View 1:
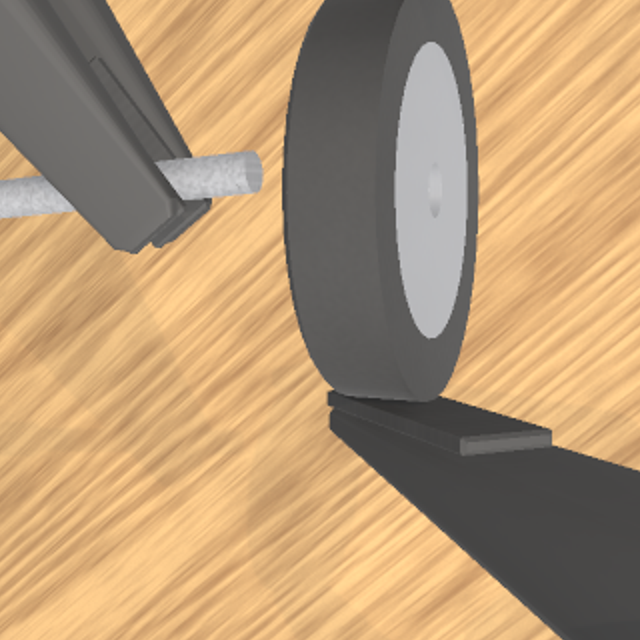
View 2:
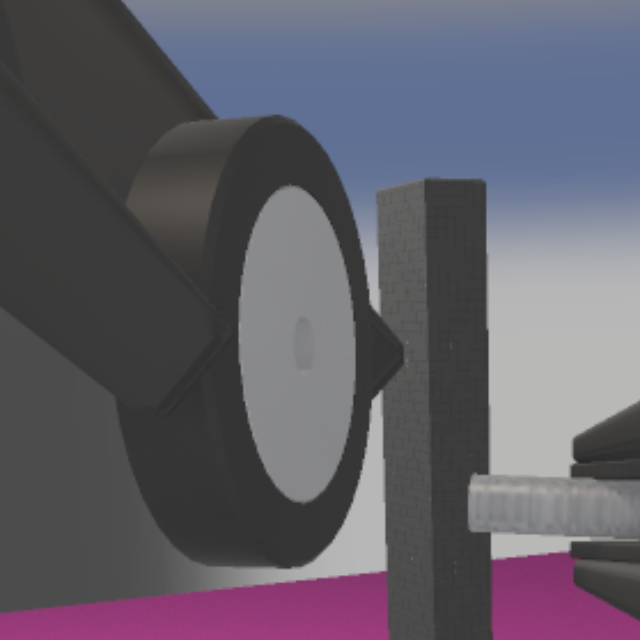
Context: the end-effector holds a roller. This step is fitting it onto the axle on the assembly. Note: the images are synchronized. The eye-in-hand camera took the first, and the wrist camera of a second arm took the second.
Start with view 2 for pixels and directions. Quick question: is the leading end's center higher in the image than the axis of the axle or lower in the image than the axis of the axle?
higher

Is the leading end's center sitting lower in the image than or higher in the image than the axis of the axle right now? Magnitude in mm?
higher, 15.9 mm

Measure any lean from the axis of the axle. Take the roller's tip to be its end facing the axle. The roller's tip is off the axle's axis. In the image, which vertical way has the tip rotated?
Up

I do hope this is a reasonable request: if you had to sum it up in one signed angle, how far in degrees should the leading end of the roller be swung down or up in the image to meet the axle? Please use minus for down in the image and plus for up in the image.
-2°

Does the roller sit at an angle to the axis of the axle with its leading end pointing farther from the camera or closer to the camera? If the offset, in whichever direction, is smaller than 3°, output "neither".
closer

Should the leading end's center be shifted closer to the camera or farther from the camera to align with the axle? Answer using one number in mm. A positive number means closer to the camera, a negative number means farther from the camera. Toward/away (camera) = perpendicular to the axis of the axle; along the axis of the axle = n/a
4.1

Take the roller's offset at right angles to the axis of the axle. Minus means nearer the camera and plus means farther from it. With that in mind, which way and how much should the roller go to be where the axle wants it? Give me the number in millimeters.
-4.1 mm
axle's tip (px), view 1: x=254, y=171
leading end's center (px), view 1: x=352, y=190
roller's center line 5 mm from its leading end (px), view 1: x=393, y=190
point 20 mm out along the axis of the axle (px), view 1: x=393, y=156
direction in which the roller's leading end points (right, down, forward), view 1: [-0.90, 0.00, 0.44]
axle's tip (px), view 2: x=472, y=503
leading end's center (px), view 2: x=304, y=346
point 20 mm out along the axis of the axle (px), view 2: x=286, y=495
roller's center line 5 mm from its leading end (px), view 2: x=261, y=347
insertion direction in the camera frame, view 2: [0.98, 0.05, -0.20]
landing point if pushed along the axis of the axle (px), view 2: x=484, y=349
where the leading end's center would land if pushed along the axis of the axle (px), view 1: x=205, y=204
